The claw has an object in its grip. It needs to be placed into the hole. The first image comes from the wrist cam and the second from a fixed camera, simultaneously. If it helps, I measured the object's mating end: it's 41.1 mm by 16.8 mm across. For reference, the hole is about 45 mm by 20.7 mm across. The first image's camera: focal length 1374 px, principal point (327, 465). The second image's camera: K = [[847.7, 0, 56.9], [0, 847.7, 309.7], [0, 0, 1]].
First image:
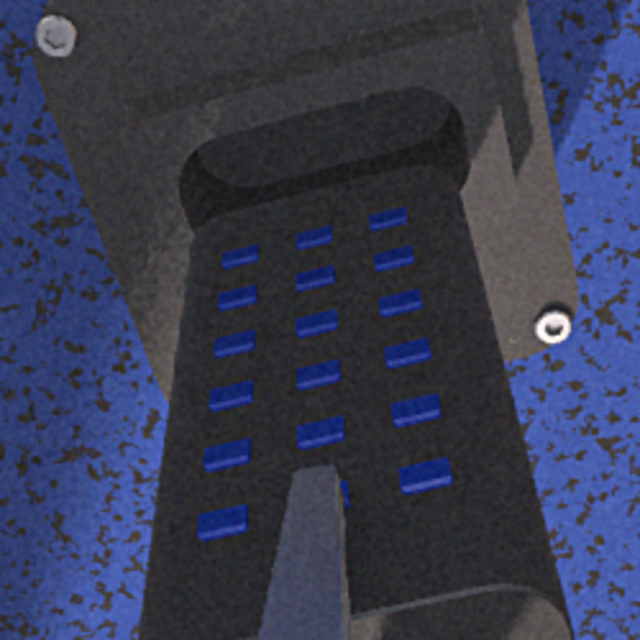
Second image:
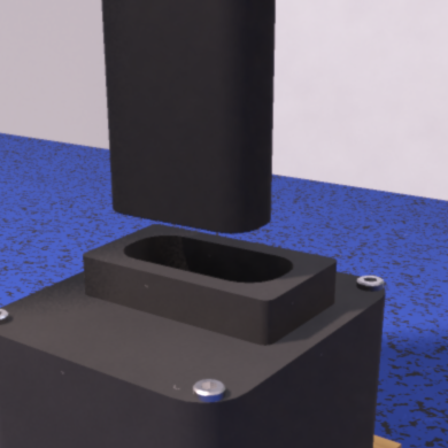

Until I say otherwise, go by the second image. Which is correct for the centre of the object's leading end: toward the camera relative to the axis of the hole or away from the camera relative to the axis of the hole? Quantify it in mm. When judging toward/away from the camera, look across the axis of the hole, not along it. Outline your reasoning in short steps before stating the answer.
The second image: tip at (188, 214), hole at (204, 257)
The first image: tip at (327, 240), hole at (324, 176)
Let g be the gap along the axis, d the offset away from the second image's camera, and s the offset to the right in the second image
s ≈ -3.8 mm
In the second image it looks 10.4 mm out along the axis: 0.94 g + 0.34 d = 10.4
In the first image it looks 9.4 mm out along the axis: 0.38 g - 0.62 d - 0.69 s = 9.4
Solving: g = 12.3 mm, d = -3.4 mm
So: toward, 3.4 mm
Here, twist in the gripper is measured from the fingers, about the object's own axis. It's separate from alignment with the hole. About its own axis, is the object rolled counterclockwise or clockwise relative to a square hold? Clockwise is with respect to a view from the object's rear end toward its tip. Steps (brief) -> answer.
Across its tip, its midline runs from (123, 202) to (262, 227)
Square in the fingers, that would run from (126, 201) to (259, 229)
So it's rolled about 4° counterclockwise
So: counterclockwise
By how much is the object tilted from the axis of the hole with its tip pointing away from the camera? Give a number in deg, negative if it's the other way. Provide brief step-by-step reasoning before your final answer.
If it were straight, the object would be seen about 73° from end-on
It's seen about 73° from end-on
Its rear end leans 73 - 73 = 0°
So: 0
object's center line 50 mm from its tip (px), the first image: (337, 422)
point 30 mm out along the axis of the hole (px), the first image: (329, 262)
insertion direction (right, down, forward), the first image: [-0.02, -0.56, 0.82]
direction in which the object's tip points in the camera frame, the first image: [-0.02, -0.57, 0.82]
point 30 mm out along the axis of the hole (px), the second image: (203, 137)
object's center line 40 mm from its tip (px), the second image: (185, 41)
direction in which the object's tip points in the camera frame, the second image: [0.08, 0.92, 0.39]
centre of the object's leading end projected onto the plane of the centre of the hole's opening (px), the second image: (189, 262)
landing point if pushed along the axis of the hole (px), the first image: (325, 206)
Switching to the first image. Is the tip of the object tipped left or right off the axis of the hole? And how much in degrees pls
0°
